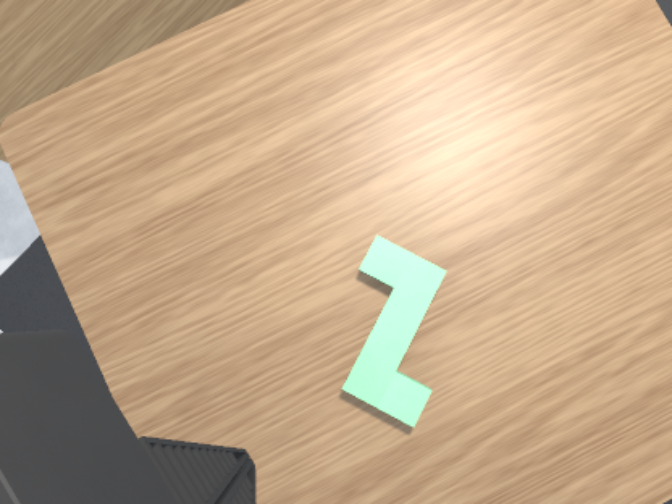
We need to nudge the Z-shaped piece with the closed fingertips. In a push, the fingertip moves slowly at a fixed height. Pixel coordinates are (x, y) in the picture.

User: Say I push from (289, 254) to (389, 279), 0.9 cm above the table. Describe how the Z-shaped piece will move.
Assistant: It slides, and turns clockwise by about 20° (seen from above).

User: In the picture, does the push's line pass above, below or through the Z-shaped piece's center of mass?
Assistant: Above it

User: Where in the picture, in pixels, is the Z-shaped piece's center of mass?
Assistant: (394, 328)

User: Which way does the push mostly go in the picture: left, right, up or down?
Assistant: right
